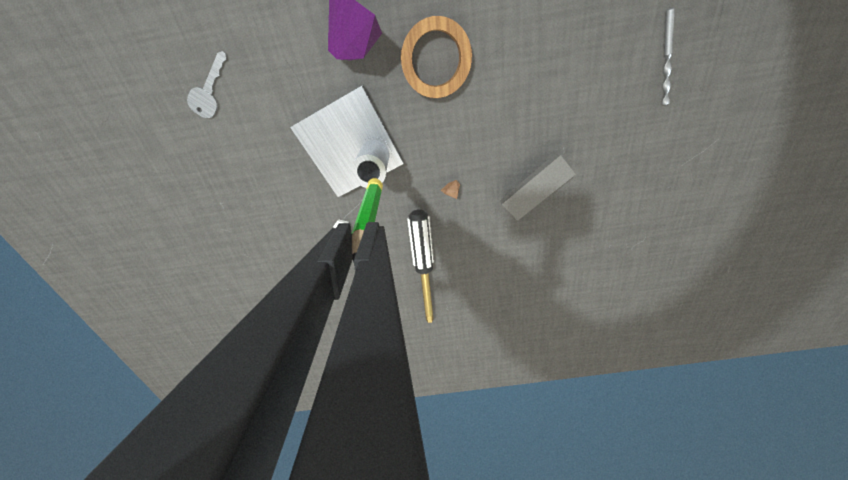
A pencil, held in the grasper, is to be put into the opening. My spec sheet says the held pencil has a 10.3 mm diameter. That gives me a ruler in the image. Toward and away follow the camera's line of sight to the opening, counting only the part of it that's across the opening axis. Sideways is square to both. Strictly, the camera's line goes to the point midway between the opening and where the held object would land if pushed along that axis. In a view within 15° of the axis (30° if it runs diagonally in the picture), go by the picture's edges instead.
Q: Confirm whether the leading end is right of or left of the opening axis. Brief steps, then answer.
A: Leading end at [375, 185], opening at [368, 171]
Gap along the axis ≈ 15.6 mm
Pushed straight in, it lands at [377, 177]
Its miss has a component of 10.2 px right
Scale that way ≈ 1.41 px/mm
Offset = 10.2 / 1.41 = 7.2 mm
Answer: right

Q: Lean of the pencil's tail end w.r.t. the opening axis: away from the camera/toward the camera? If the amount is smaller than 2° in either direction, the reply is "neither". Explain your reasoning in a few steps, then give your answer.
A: If it were straight, the pencil would be seen about 21° from end-on
It's seen about 21° from end-on
Its tail end leans 21 - 21 = 0°
Answer: neither
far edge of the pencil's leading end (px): [373, 190]
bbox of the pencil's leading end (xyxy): [369, 179, 381, 190]
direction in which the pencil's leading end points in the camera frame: [-0.03, -0.51, 0.86]
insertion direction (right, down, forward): [-0.03, -0.51, 0.86]
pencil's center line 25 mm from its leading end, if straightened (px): [371, 199]
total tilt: 0°
